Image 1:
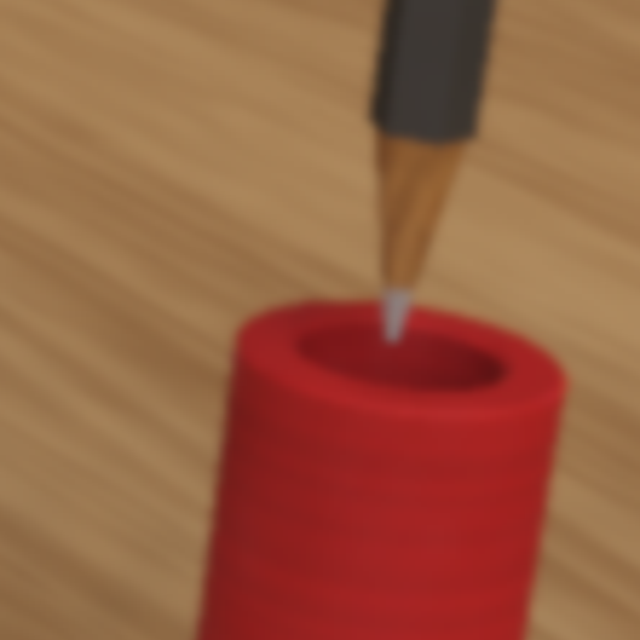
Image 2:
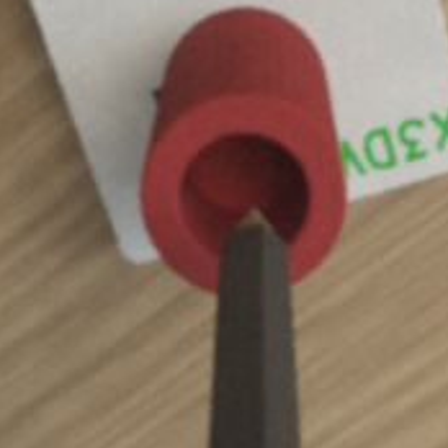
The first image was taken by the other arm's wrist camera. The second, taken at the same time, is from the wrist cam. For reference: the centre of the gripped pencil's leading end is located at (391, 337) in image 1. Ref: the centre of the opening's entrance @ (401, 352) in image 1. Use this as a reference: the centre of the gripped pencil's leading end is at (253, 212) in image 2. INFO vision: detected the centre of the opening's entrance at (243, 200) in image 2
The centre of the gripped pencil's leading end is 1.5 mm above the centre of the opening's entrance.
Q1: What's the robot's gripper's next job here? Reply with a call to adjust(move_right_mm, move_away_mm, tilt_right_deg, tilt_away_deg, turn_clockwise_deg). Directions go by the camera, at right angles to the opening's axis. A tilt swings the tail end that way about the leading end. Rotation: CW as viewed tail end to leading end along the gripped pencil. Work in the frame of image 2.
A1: adjust(-1.2, -1.0, 0, 0, 0)
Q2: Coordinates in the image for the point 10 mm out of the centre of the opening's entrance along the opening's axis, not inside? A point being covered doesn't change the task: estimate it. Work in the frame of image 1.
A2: (420, 225)
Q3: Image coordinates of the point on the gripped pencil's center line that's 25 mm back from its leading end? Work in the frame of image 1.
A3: (439, 10)
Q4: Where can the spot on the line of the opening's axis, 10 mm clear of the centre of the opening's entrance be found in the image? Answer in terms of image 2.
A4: (242, 226)
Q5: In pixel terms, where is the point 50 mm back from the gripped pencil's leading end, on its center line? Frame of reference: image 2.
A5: (253, 379)
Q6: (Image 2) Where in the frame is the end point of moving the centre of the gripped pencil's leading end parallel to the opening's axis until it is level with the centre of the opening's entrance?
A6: (253, 208)
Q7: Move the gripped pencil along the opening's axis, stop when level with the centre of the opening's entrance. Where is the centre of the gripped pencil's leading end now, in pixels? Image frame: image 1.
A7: (388, 356)
